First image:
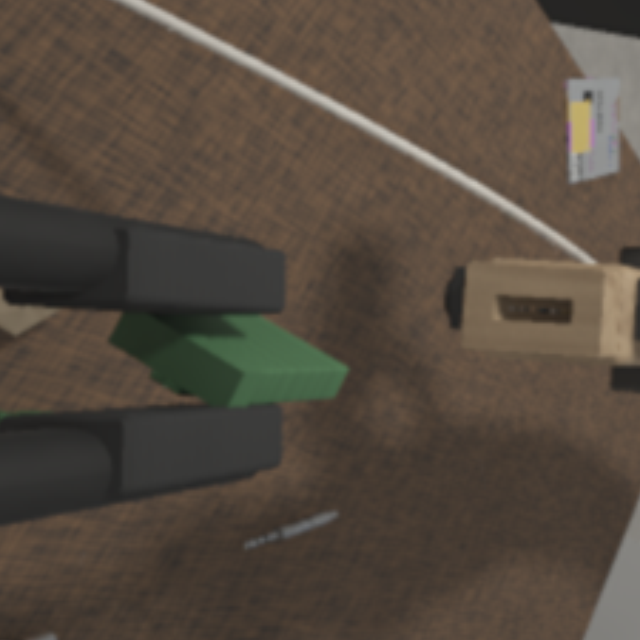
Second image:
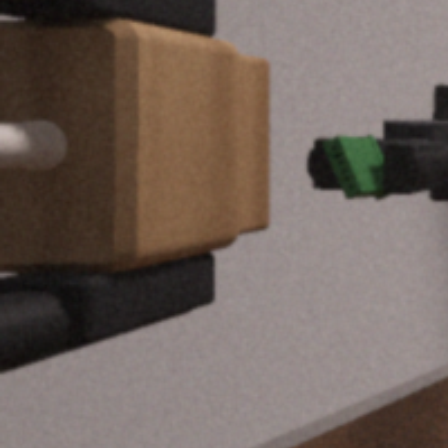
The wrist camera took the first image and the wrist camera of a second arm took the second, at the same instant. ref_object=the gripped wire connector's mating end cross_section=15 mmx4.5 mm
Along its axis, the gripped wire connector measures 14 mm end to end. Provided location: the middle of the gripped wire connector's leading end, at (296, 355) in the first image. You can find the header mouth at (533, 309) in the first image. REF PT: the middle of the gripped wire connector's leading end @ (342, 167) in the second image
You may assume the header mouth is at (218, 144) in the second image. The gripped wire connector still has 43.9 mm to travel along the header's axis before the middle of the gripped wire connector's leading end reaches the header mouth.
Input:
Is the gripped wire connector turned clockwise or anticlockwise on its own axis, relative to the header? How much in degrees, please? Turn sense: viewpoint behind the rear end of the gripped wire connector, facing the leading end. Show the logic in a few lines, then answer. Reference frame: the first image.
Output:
Across its leading end, its midline runs from (288, 371) to (304, 340)
Matched to the header, that would run from (294, 373) to (297, 338)
So it's rolled about 24° clockwise
=> Clockwise, 24°
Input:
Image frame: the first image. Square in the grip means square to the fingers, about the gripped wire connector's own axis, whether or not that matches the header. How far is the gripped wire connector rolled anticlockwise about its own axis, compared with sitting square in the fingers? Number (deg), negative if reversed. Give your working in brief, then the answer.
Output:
Across its leading end, its midline runs from (288, 371) to (304, 340)
Square in the fingers, that would run from (296, 373) to (296, 338)
So it's rolled about 28° clockwise
=> -28
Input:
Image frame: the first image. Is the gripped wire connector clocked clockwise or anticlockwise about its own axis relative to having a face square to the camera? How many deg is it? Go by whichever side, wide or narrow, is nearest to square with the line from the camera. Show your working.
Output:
Across its leading end, its midline runs from (288, 371) to (304, 340)
Square to the camera, that would run from (296, 373) to (296, 338)
So it's rolled about 29° clockwise
=> Clockwise, 29°
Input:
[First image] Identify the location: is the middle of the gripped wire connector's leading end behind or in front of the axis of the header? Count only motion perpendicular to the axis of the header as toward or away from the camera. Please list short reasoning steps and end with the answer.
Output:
The first image: leading end at (296, 355), header at (533, 309)
The second image: leading end at (342, 167), header at (218, 144)
Let g be the gap along the axis, d the offset away from the first image's camera, and s the offset downward in the first image
s ≈ 8.8 mm
In the first image it looks 26.2 mm out along the axis: 0.49 g + 0.87 d - 0.05 s = 26.2
In the second image it looks 22.1 mm out along the axis: 0.66 g - 0.01 d - 0.75 s = 22.1
Solving: g = 43.6 mm, d = 6.1 mm
=> Behind
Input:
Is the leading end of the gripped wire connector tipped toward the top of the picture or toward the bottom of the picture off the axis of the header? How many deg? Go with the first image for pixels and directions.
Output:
0°
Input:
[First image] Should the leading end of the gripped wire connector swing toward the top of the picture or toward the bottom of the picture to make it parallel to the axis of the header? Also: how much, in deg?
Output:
0°
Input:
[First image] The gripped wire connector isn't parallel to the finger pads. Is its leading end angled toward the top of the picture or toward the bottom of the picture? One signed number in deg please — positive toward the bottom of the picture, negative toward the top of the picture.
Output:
-1
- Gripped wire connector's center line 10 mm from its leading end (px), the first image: (214, 356)
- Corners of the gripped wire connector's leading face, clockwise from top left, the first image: (257, 313), (351, 368), (335, 399), (242, 343)
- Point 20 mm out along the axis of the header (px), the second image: (307, 143)
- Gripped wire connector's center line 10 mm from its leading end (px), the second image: (367, 167)
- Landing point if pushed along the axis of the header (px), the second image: (162, 179)
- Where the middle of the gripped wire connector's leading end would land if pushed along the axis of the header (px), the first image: (500, 354)
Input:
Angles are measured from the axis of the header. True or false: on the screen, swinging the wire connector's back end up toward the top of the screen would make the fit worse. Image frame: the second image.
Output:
False
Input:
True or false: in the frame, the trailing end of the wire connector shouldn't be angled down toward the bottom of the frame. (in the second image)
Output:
True
